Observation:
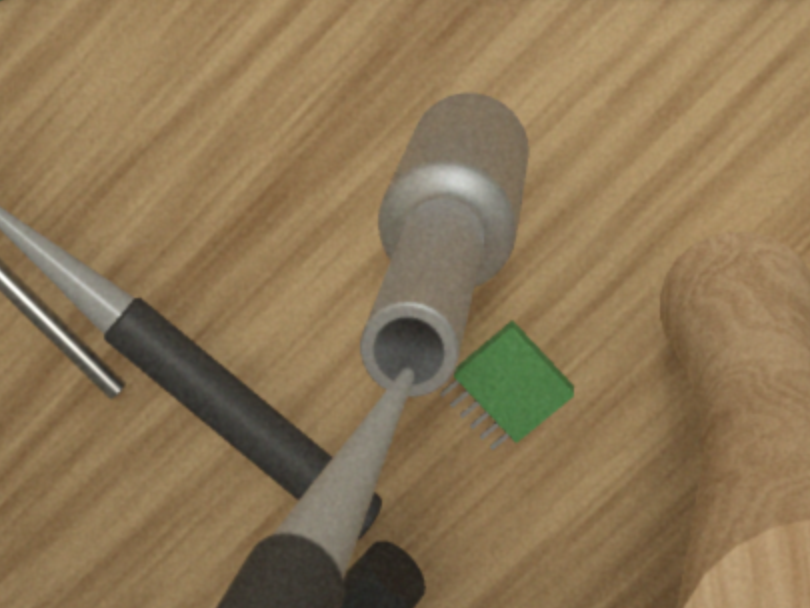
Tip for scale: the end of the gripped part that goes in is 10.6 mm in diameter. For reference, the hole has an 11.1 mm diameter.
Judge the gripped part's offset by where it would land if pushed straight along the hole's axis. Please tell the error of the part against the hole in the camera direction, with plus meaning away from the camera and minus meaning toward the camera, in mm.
+3 mm
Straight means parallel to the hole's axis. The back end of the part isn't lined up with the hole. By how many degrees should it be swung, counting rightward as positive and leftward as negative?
+7°
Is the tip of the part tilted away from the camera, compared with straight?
No
